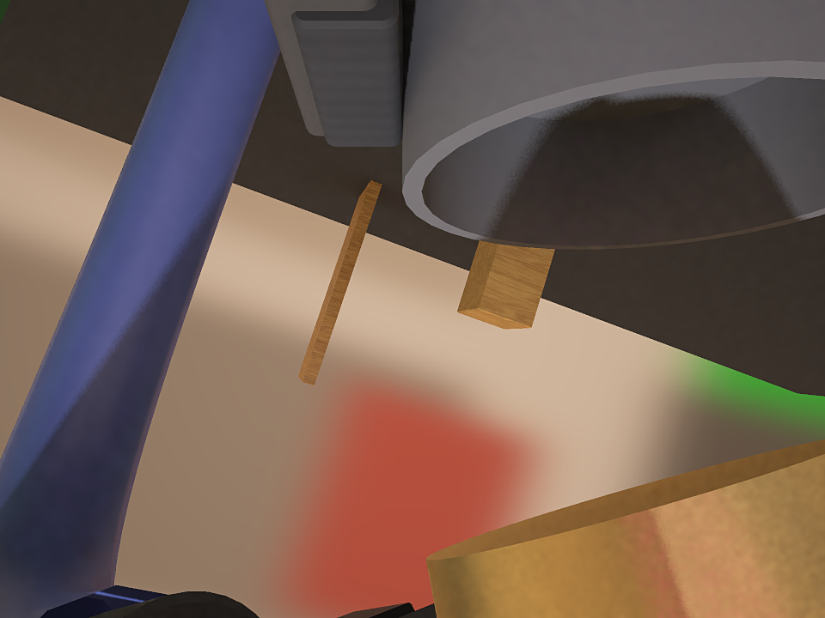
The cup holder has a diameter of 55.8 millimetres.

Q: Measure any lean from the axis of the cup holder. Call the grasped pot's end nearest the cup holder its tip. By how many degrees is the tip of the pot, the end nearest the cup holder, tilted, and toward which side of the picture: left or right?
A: 18.4° to the left
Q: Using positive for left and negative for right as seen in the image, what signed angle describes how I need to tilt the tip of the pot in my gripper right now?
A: -18.4°
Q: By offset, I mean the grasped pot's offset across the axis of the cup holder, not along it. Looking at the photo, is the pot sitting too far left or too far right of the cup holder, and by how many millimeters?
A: Too far left, 4.0 mm
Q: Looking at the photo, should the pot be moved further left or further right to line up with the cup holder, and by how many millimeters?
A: Further right, 4.0 mm
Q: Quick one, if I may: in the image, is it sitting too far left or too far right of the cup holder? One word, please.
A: left
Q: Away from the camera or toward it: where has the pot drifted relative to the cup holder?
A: Away from it
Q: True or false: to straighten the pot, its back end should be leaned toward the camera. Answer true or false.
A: false
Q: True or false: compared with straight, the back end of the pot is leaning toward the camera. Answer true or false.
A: true
